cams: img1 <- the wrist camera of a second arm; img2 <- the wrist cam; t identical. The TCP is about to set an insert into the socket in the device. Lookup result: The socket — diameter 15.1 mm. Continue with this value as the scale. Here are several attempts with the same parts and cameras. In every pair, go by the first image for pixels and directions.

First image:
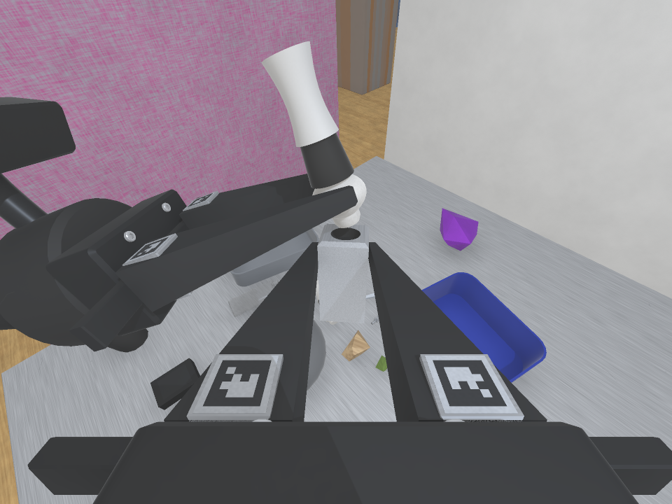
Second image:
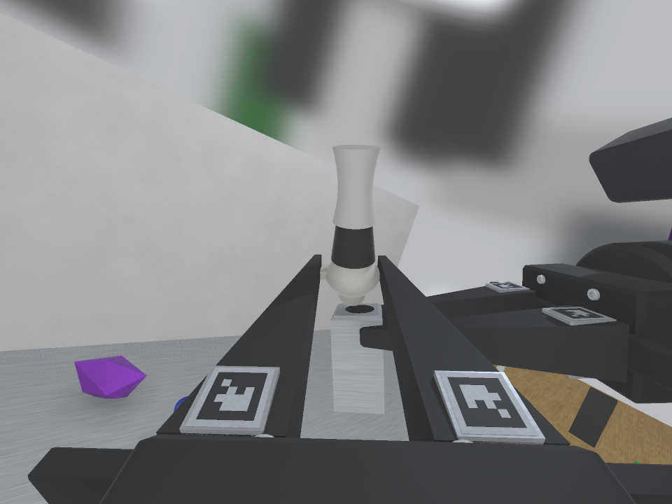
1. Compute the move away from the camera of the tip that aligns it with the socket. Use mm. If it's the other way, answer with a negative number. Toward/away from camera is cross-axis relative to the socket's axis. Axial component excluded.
-4.0
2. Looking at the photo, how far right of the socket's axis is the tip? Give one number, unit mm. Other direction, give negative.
1.3
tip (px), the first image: (348, 221)

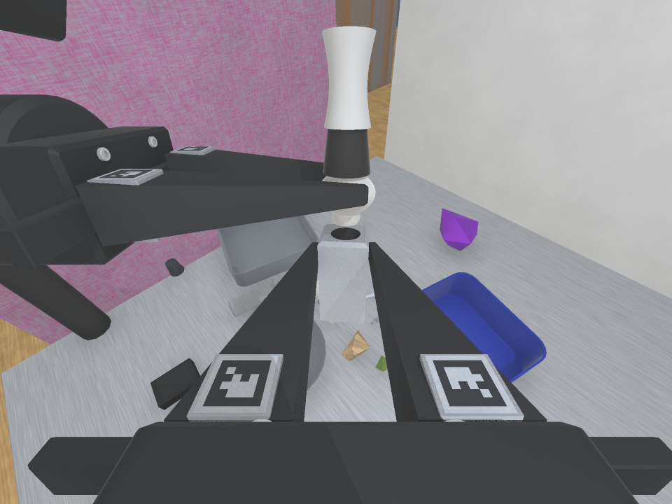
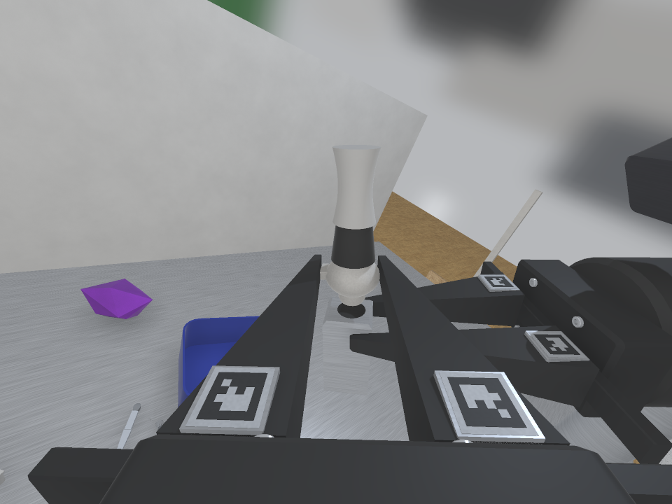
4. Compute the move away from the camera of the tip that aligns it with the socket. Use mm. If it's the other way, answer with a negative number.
0.0
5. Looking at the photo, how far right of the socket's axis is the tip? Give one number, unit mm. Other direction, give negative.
0.0
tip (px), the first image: (345, 221)
